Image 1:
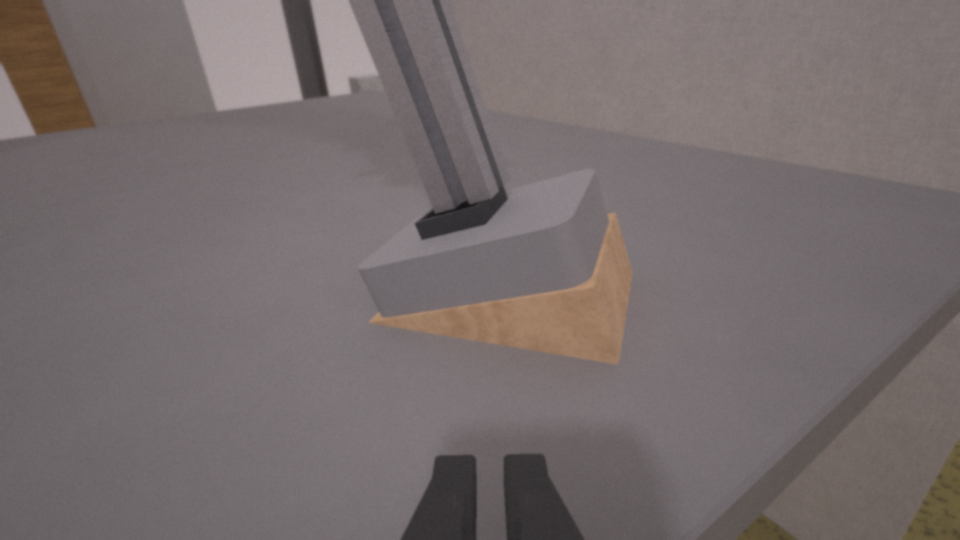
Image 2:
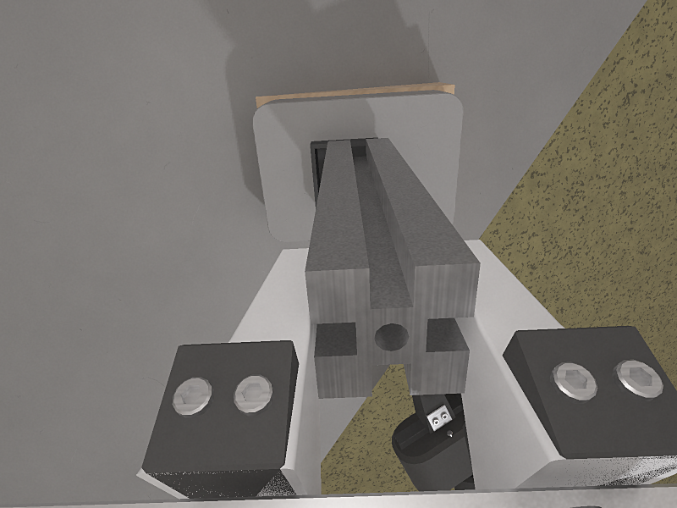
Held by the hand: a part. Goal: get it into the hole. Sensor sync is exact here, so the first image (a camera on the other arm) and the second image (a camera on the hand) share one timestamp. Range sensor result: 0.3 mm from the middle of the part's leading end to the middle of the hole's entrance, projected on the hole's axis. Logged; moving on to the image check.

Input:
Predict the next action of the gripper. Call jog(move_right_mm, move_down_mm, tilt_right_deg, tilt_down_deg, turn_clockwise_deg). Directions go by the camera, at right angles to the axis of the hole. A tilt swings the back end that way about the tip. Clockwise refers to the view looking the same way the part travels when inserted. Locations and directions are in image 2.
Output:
jog(-6.5, 3.9, 0, 1, 0)
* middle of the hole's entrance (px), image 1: (459, 202)
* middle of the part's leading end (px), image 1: (473, 195)
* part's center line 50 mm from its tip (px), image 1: (435, 92)
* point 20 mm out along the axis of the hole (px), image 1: (444, 163)
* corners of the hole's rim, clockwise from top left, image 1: (419, 220), (445, 199), (497, 184), (476, 205)
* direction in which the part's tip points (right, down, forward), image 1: [0.34, 0.88, 0.33]
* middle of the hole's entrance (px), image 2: (346, 176)
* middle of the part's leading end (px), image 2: (358, 169)
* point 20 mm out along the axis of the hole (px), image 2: (347, 188)
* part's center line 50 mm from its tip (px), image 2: (364, 199)
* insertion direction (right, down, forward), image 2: [0.00, -0.45, 0.89]
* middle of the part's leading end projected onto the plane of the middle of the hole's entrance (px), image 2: (358, 169)
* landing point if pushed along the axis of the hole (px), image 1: (474, 196)
